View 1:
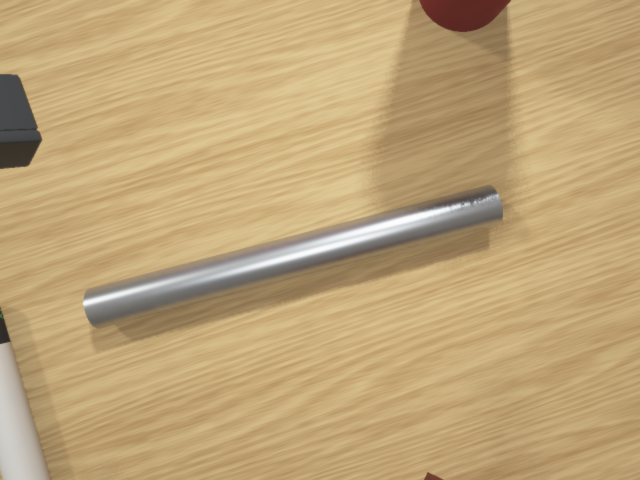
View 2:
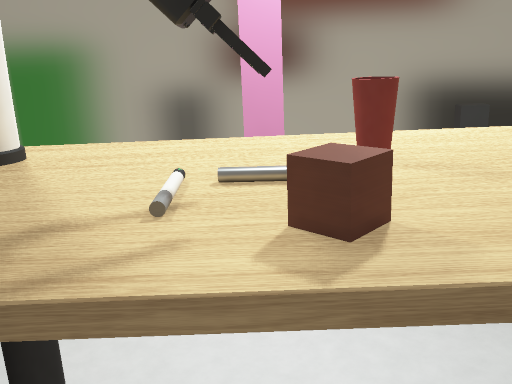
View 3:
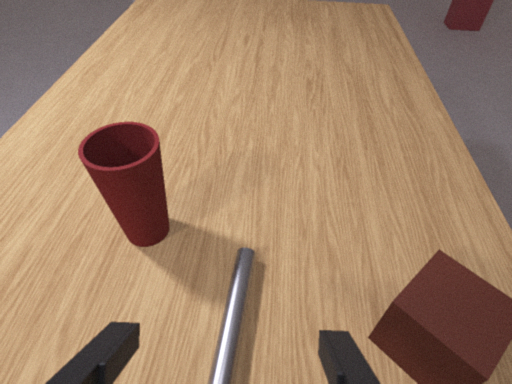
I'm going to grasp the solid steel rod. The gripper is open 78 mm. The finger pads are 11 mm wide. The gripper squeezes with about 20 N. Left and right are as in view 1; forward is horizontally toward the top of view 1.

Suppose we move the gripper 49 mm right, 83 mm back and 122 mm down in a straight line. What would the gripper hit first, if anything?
The plastic cube
